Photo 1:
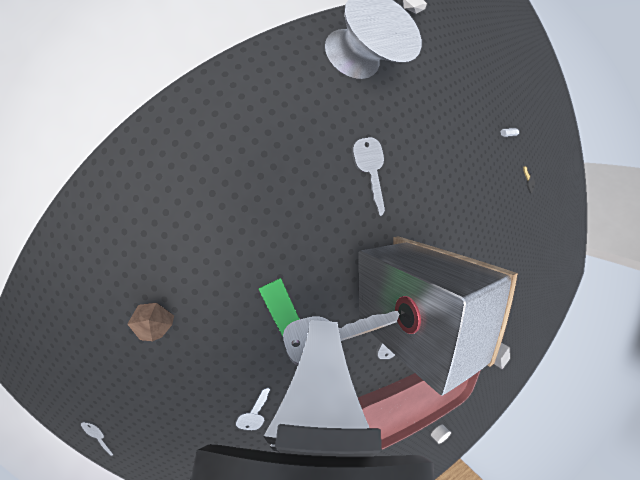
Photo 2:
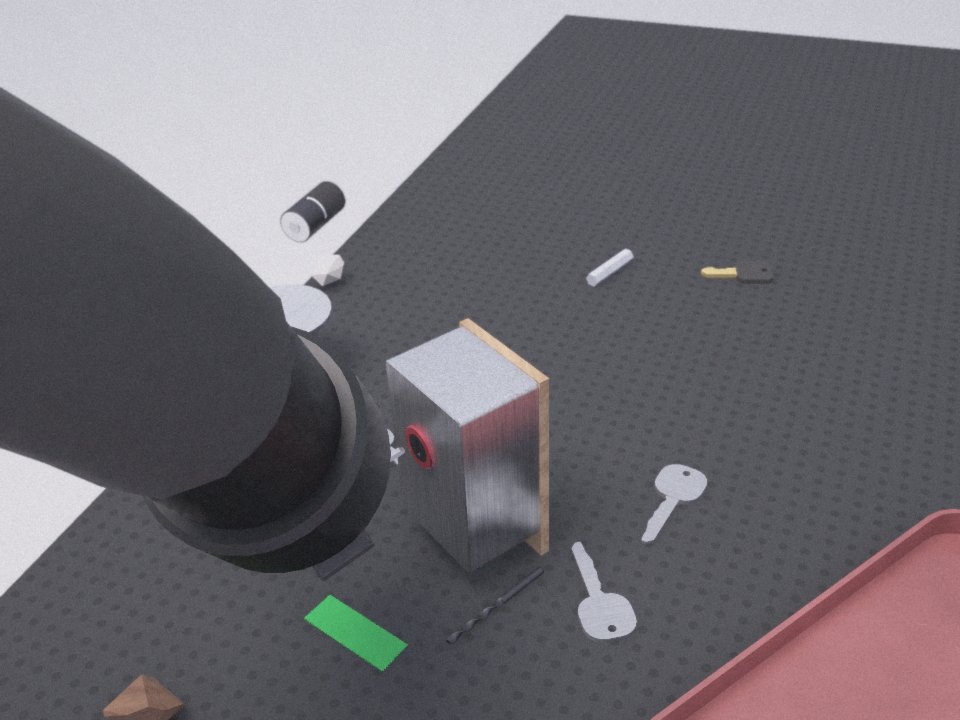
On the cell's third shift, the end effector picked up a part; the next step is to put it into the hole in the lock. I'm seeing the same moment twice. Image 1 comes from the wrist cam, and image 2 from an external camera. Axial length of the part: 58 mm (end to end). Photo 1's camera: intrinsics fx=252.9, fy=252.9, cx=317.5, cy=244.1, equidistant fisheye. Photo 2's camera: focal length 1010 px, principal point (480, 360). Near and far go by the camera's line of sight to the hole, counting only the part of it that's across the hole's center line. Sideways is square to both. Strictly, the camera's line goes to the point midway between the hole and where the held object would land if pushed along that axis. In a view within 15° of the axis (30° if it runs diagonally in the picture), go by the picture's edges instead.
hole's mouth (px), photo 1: (406, 315)
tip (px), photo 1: (397, 313)
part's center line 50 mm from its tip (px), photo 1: (303, 343)
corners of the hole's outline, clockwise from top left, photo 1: (401, 310), (411, 316), (410, 321), (401, 314)
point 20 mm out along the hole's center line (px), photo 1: (374, 326)
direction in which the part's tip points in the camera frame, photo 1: [0.95, -0.19, 0.26]
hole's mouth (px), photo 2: (417, 448)
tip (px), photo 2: (403, 449)
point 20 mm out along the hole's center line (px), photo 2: (379, 467)
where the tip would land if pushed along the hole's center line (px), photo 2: (414, 444)
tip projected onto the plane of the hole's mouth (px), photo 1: (406, 310)
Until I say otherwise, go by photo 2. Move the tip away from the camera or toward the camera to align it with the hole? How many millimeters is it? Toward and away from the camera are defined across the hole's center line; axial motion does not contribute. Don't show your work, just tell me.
toward, 2.2 mm
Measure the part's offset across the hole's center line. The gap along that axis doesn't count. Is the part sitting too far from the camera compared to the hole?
Yes
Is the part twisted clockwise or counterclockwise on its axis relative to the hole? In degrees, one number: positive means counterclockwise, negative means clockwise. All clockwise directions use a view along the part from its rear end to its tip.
-25
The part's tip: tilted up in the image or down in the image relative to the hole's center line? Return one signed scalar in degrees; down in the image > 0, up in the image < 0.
-5
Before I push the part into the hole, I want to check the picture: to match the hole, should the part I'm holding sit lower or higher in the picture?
lower
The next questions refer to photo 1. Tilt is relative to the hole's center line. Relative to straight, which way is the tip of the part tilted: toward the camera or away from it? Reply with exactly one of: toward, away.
toward
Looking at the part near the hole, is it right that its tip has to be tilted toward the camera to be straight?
No
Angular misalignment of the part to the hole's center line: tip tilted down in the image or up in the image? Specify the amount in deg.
up, 1°
